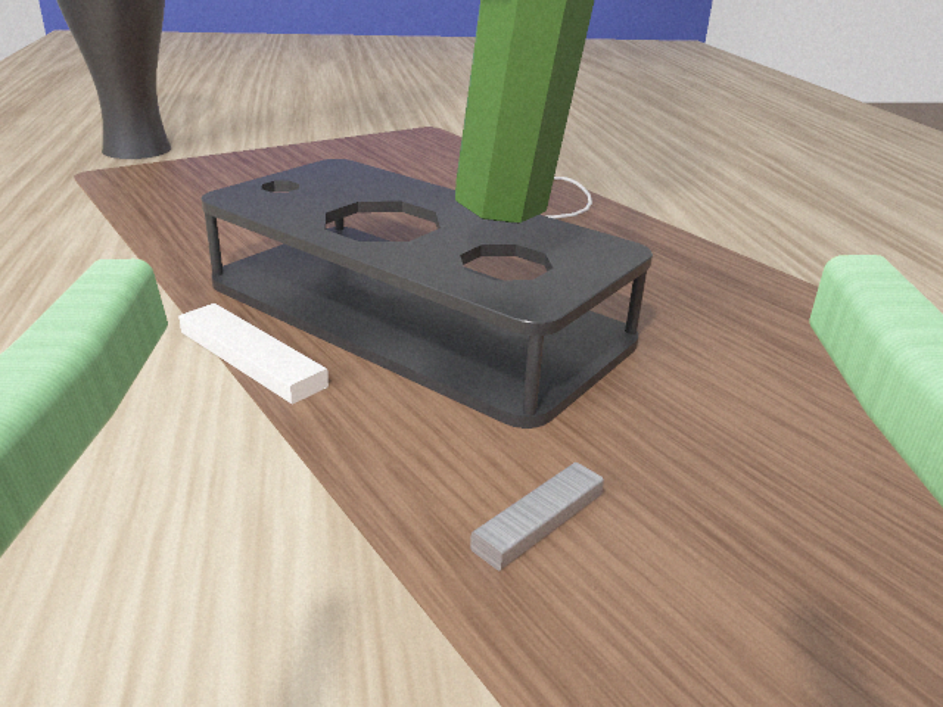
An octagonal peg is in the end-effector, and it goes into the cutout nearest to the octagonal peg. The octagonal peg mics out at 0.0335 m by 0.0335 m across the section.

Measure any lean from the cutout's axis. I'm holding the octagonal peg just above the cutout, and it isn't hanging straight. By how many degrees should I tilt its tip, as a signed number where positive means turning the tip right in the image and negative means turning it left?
5.9°

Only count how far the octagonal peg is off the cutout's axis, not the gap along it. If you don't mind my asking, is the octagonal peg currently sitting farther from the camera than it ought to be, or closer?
farther

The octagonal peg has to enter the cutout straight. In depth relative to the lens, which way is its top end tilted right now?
Toward the lens

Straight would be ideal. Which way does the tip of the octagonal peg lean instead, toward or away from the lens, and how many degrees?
Away from the lens, 11.9°

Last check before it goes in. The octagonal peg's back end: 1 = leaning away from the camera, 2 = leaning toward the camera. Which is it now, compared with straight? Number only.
2

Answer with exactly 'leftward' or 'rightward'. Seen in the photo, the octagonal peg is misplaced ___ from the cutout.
leftward

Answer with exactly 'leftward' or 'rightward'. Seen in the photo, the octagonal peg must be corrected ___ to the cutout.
rightward
